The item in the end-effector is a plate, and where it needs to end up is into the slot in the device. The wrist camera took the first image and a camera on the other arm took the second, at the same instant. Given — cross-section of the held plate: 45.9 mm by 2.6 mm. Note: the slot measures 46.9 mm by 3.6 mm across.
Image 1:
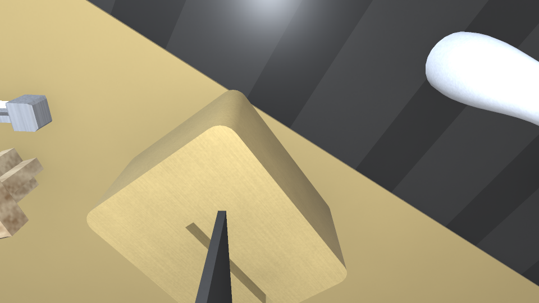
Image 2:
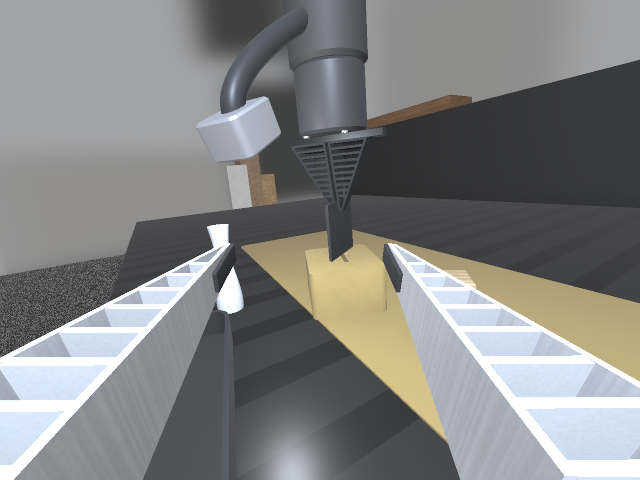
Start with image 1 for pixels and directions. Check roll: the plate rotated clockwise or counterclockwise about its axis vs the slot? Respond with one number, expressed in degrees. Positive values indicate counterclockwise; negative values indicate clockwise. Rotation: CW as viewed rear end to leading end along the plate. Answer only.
-35
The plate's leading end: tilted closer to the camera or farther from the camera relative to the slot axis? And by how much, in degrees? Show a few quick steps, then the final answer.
If it were straight, the plate would be seen about 45° from end-on
It's seen about 43° from end-on
Its rear end leans 45 - 43 = 2° closer to the camera, so its leading end points farther from the camera
Final answer: farther, 2°
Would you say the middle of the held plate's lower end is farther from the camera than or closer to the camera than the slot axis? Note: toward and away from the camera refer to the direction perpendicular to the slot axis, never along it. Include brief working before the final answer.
Image 1: leading end at (226, 264), slot at (232, 267)
Image 2: leading end at (342, 253), slot at (341, 254)
Let g be the gap along the axis, d the offset away from image 1's camera, and s the offset to the right in image 1
s ≈ -2.3 mm
In image 1 it looks -0.6 mm out along the axis: 0.71 g + 0.71 d + 0.01 s = -0.6
In image 2 it looks 0.8 mm out along the axis: 0.96 g + 0.23 d + 0.17 s = 0.8
Solving: g = 1.9 mm, d = -2.7 mm
Final answer: closer
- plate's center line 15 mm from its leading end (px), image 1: (220, 299)
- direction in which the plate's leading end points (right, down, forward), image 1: [0.00, -0.42, 0.91]
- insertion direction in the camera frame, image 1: [0.00, -0.44, 0.90]
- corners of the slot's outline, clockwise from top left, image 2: (336, 248), (339, 247), (348, 261), (344, 262)
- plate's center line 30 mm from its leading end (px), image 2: (339, 221)
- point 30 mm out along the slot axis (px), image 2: (339, 222)
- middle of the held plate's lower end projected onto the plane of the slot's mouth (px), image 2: (342, 255)
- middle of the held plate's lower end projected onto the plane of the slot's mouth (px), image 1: (226, 261)
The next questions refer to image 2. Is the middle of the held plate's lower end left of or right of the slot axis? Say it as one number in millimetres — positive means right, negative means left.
+0.3
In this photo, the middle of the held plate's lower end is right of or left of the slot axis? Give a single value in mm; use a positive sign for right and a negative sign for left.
+0.3
